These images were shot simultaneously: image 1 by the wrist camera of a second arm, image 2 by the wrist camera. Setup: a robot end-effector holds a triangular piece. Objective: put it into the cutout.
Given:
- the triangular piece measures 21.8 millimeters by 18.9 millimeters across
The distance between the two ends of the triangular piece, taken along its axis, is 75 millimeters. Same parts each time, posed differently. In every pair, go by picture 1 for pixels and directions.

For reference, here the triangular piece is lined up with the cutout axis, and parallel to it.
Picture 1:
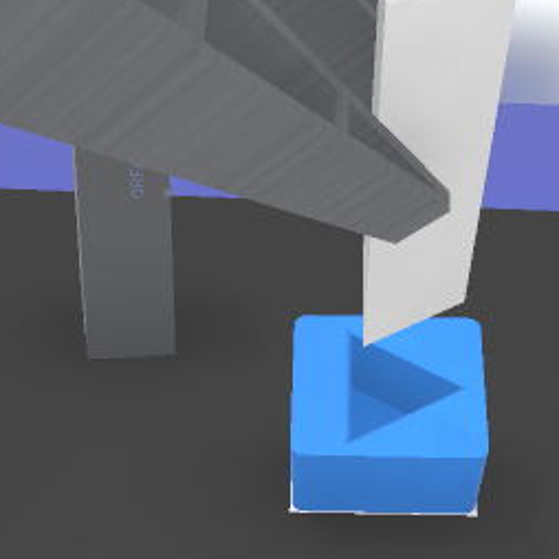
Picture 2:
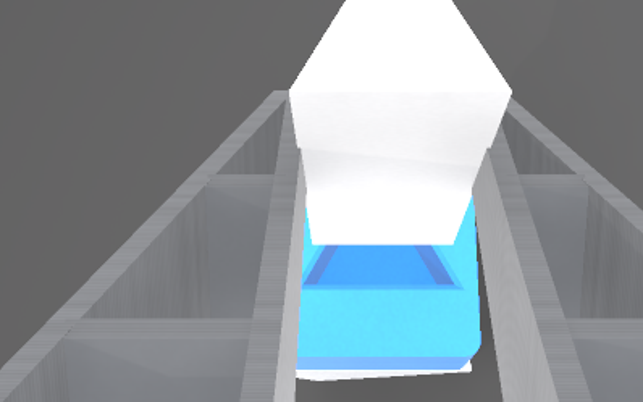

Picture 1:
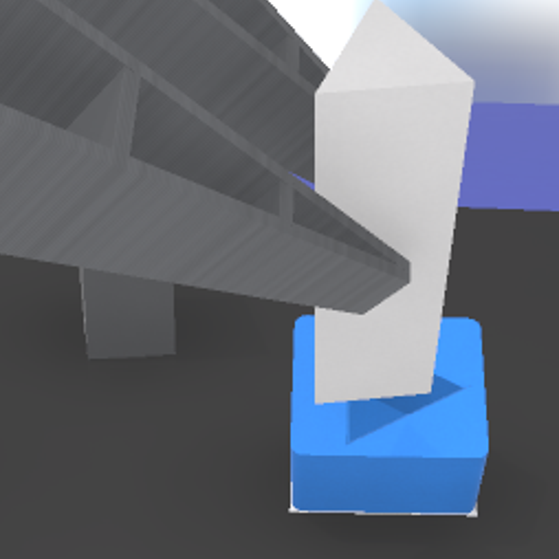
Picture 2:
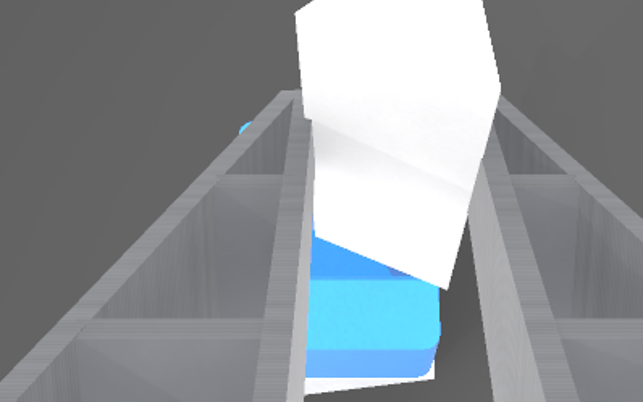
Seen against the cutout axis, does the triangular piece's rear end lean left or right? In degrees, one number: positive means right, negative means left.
0
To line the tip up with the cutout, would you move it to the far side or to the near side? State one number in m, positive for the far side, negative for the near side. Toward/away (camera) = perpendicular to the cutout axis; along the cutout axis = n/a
0.0101
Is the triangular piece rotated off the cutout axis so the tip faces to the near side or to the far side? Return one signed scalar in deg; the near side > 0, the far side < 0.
0

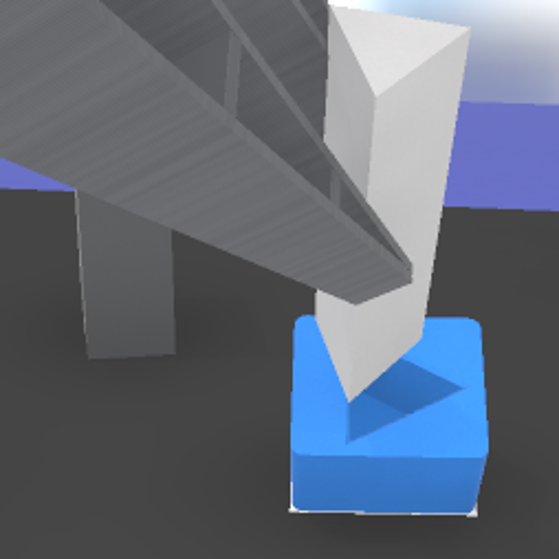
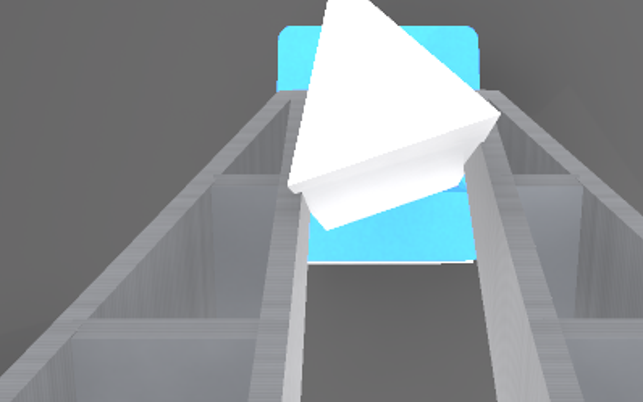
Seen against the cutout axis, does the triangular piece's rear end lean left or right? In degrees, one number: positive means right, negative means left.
1
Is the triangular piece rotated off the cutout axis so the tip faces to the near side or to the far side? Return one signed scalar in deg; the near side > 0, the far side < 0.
2

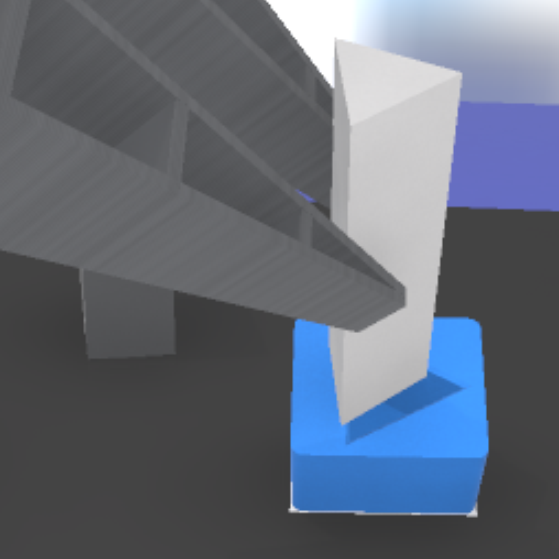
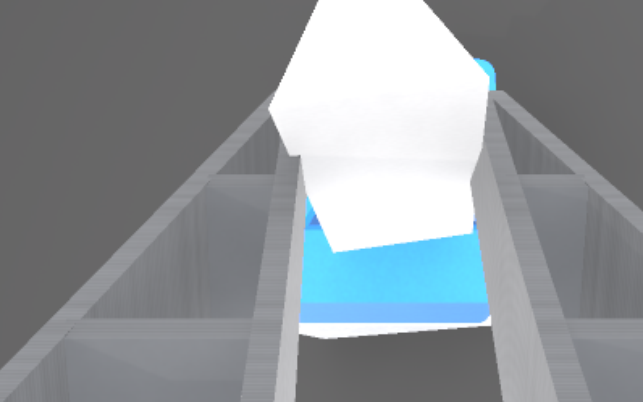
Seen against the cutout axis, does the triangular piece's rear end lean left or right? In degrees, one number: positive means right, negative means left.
-1
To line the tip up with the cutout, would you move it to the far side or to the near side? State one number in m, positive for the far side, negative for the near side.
0.0009
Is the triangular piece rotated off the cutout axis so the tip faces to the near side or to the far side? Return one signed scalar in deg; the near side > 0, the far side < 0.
4

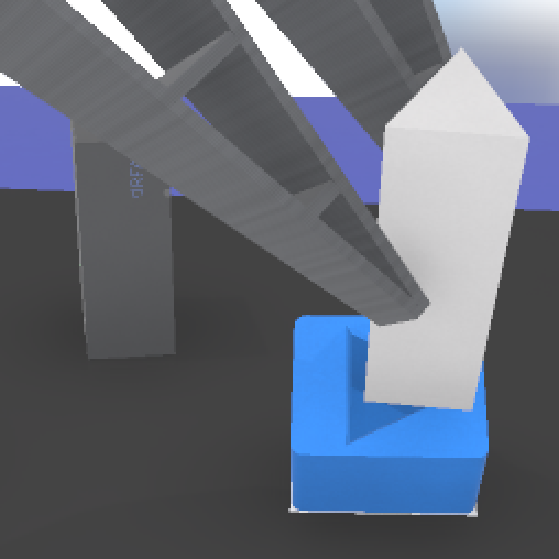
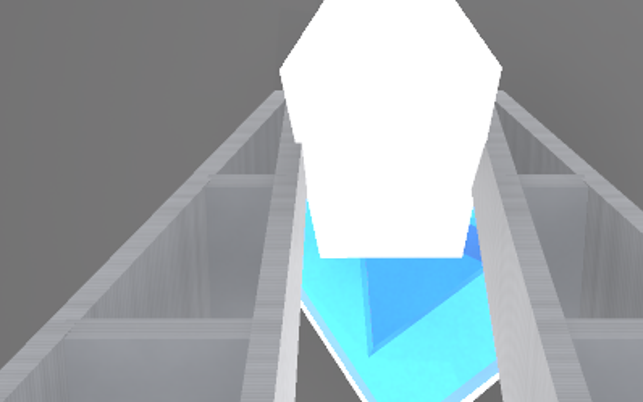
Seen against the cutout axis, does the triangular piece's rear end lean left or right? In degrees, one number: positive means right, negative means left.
0
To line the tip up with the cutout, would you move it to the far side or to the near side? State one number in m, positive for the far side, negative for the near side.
-0.0009
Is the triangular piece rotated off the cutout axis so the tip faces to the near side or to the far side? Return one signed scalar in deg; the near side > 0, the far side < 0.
0

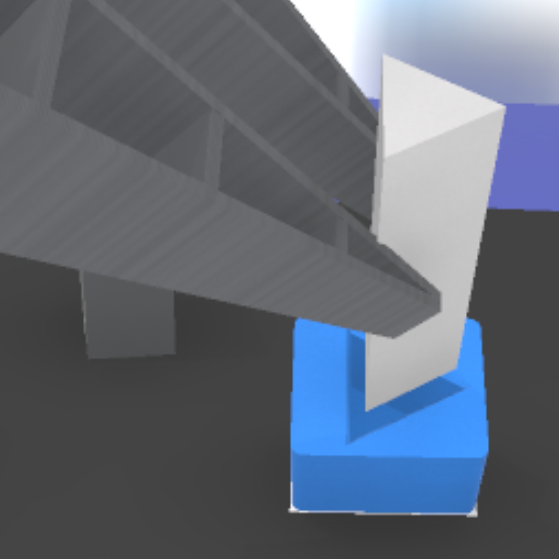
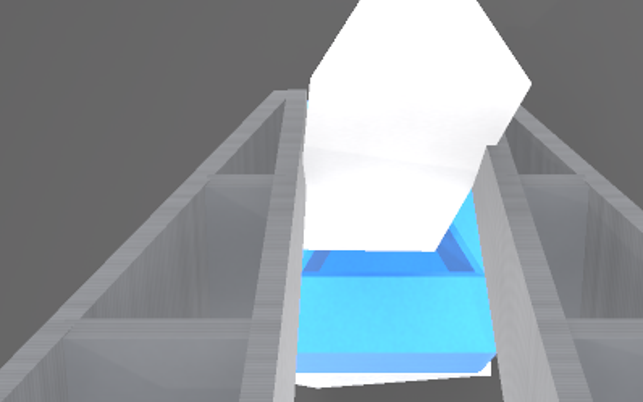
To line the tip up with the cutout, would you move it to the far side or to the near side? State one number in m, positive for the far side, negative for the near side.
-0.0039
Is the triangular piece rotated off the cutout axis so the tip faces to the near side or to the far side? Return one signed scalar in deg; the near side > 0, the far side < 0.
-3
